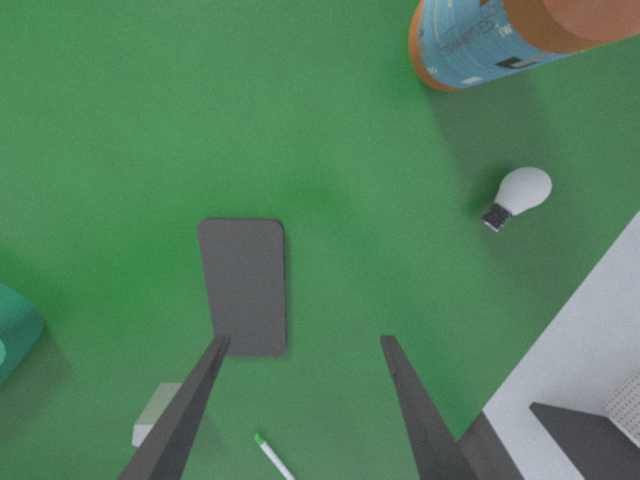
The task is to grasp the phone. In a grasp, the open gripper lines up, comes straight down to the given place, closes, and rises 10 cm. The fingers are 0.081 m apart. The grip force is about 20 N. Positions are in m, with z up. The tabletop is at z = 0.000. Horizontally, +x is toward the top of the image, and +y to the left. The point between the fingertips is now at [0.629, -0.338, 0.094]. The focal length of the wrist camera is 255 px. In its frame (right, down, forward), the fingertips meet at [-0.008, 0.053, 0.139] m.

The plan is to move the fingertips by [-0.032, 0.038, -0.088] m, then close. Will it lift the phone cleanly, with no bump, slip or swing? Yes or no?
No
